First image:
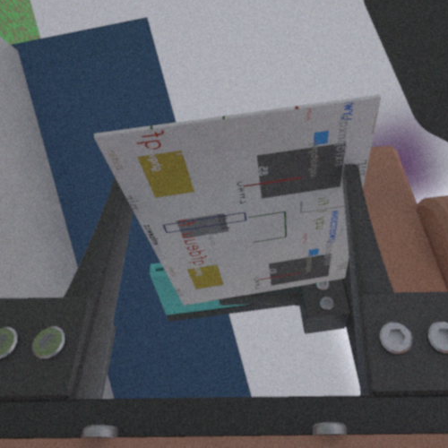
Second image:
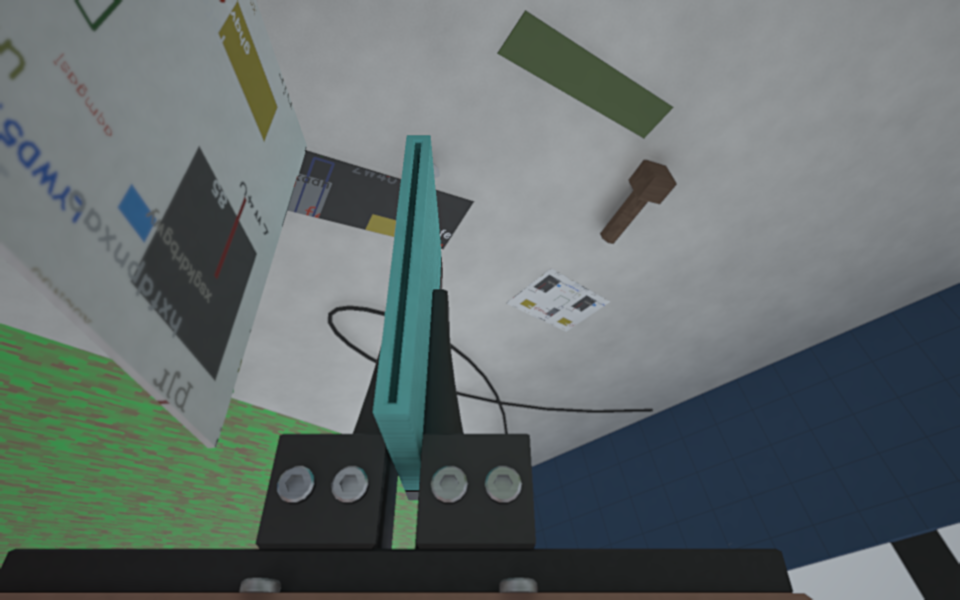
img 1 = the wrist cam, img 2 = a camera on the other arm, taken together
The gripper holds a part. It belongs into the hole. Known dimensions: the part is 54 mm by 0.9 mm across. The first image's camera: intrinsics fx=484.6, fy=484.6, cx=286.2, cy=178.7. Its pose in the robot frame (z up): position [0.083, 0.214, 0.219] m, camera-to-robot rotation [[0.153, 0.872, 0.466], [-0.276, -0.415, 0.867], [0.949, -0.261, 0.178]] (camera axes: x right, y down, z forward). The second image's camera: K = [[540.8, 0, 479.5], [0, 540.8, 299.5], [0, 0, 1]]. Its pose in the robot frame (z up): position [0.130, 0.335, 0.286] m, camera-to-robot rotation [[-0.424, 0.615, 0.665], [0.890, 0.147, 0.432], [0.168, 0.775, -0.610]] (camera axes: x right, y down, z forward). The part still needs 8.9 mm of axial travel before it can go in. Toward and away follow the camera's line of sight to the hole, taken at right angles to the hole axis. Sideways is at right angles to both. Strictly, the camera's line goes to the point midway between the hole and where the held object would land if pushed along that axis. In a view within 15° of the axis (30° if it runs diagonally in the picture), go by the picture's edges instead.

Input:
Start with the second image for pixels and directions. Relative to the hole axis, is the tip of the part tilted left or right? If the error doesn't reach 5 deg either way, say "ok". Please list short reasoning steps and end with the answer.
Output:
Tip at (269, 264)
30 mm back along its center line: (159, 54)
If it were straight, that would be at (167, 64)
The difference has a component of 6.9 px left
At about 11.27 px/mm, that's 6.9 / 11.27 = 0.6 mm
Its back end leans asin(0.6 / 30) = 1° that way, so its tip points right
Final answer: ok
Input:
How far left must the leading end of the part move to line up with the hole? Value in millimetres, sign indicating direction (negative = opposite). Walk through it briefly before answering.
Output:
Tip at (269, 264), hole at (407, 248)
Gap along the axis ≈ 8.9 mm
Pushed straight in, it lands at (287, 300)
Its miss has a component of 129.8 px left
Scale that way ≈ 6.45 px/mm
Offset = 129.8 / 6.45 = 20.1 mm
Final answer: -20.1
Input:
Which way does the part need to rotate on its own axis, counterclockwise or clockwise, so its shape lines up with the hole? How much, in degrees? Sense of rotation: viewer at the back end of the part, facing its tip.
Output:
clockwise, 1 deg
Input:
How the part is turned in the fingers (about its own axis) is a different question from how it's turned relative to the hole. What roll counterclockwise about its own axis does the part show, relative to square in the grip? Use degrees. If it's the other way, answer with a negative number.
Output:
9
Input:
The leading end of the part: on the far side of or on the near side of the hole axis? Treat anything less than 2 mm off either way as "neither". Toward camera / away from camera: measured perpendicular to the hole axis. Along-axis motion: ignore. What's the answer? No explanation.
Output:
near side
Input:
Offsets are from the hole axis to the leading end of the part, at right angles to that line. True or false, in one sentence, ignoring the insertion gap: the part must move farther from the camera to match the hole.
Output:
True, it must move farther from the camera.
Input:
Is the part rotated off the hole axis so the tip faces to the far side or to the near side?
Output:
near side
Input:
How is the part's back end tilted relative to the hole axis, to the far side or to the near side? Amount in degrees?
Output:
far side, 4 deg
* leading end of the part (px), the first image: (265, 290)
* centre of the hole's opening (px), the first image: (230, 260)
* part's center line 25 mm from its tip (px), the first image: (260, 257)
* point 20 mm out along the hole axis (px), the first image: (227, 231)
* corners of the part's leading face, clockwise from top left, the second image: (300, 152), (305, 151), (220, 436), (212, 436)
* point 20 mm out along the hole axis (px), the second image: (390, 151)
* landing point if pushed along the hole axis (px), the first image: (265, 301)
